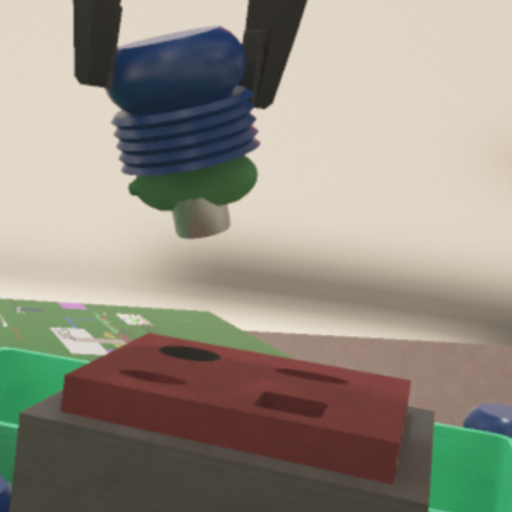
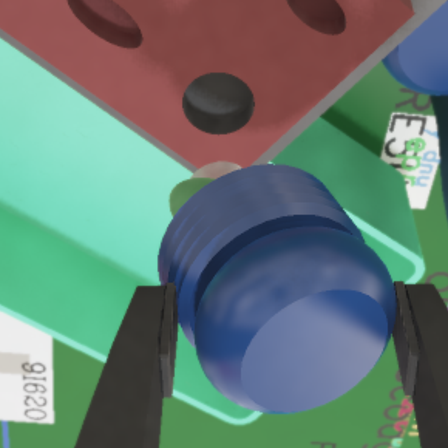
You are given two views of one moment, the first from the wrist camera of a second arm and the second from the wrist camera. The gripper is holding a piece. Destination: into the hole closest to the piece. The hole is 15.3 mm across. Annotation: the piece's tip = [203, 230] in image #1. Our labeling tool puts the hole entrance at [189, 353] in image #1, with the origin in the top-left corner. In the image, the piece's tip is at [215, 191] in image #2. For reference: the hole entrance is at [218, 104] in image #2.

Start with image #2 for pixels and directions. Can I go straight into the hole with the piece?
Not yet. Swing the piece's back end 20° left and 3° away from the camera, pivoting on its leading end. Then push it straight in.
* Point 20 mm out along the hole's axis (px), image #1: [199, 272]
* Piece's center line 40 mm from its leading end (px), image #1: [172, 63]
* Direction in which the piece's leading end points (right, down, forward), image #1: [0.21, 0.94, 0.27]
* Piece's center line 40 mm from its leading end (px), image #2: [300, 327]
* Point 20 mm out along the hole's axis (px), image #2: [216, 158]
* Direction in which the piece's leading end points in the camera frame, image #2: [-0.37, -0.56, 0.74]
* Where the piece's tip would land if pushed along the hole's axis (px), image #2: [218, 105]
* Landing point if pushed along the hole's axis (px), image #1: [188, 352]
